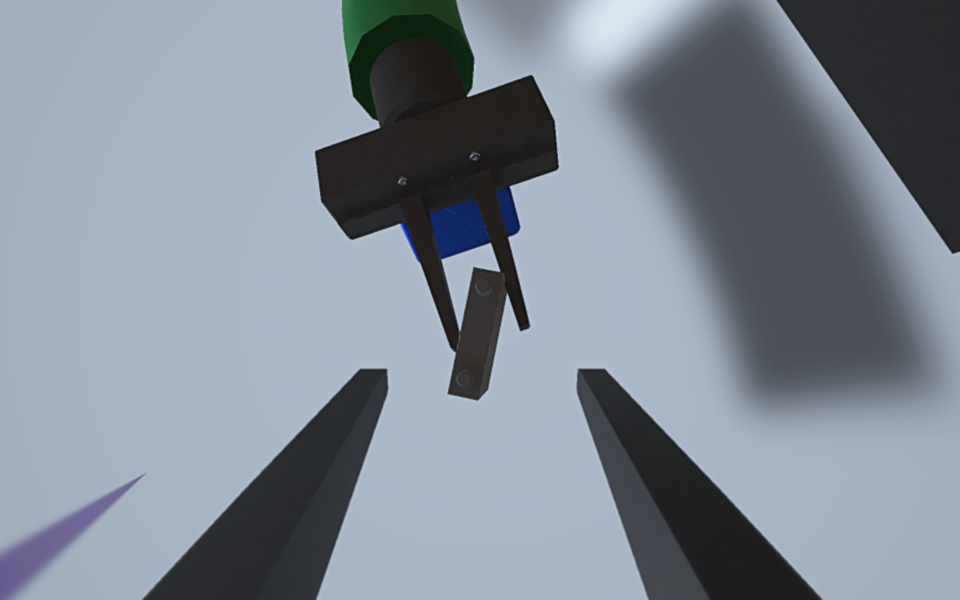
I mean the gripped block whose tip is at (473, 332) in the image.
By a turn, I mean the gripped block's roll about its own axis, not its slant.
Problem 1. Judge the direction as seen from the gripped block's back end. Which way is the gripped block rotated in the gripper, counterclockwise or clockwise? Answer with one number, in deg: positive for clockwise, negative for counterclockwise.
-29
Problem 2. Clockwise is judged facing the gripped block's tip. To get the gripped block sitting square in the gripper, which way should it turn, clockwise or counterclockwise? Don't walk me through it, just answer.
Counterclockwise
